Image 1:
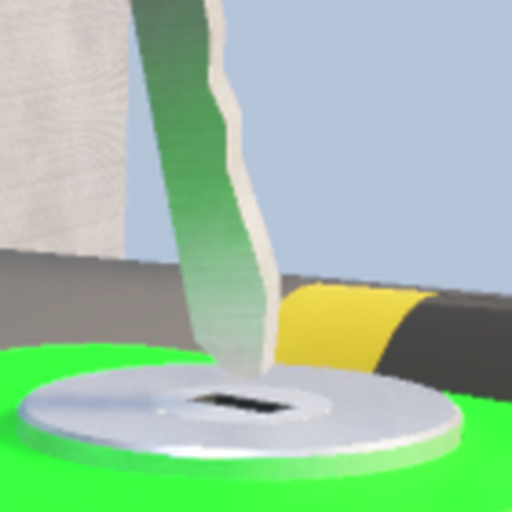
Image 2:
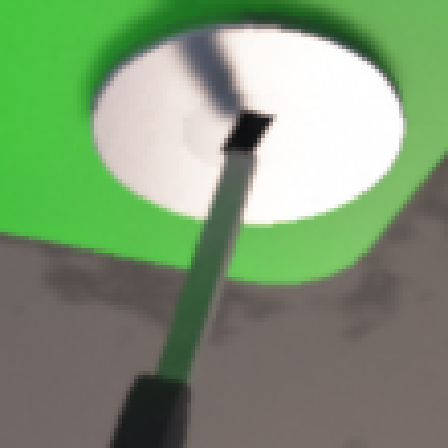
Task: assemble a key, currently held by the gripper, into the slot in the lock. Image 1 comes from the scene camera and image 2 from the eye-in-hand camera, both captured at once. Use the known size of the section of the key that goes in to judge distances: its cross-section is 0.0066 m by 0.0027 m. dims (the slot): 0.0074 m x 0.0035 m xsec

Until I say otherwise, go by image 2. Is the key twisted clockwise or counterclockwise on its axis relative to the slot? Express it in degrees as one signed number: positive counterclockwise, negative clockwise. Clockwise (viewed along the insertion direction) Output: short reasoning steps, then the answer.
Across its leading end, its midline runs from [230, 156] to [258, 162]
Matched to the slot, that would run from [231, 153] to [257, 164]
So it's rolled about 17° counterclockwise
Answer: 17
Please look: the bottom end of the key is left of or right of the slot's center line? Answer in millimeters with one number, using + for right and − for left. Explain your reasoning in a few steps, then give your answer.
Leading end at [244, 159], slot at [247, 133]
Gap along the axis ≈ 2.4 mm
Pushed straight in, it lands at [243, 139]
Its miss has a component of 3.7 px left
Scale that way ≈ 10.32 px/mm
Offset = 3.7 / 10.32 = 0.4 mm
Answer: -0.4
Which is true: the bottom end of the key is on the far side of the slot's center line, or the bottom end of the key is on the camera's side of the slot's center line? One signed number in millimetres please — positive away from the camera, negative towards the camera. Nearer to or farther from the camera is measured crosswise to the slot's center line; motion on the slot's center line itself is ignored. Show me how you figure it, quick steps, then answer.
Image 2: leading end at [244, 159], slot at [247, 133]
Image 1: leading end at [253, 370], slot at [241, 403]
Let g be the gap along the axis, d the offset away from image 2's camera, and s the offset to the right in image 2
s ≈ -0.4 mm
In image 2 it looks 2.5 mm out along the axis: 0.78 g + 0.63 d = 2.5
In image 1 it looks 0.8 mm across the axis (right is positive): 0.96 d + 0.29 s = 0.8
Solving: g = 2.4 mm, d = 1.0 mm
Answer: 1.0
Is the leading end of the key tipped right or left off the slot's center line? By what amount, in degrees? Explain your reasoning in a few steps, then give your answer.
Leading end at [244, 159]
30 mm back along its center line: [169, 402]
If it were straight, that would be at [246, 435]
The difference has a component of 76.2 px left
At about 11.78 px/mm, that's 76.2 / 11.78 = 6.5 mm
Its back end leans asin(6.5 / 30) = 13° that way, so its leading end points right
Answer: 13° right
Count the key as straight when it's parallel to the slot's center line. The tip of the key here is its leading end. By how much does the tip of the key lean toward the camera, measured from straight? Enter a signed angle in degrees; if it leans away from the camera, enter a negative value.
-8°
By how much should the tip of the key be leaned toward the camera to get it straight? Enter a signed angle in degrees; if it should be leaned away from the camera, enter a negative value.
8°
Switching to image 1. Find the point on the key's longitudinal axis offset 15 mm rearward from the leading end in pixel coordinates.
[215, 164]
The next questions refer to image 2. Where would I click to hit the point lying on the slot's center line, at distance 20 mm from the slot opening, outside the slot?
[249, 307]
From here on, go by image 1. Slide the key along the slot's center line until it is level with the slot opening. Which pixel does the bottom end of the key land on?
[252, 405]
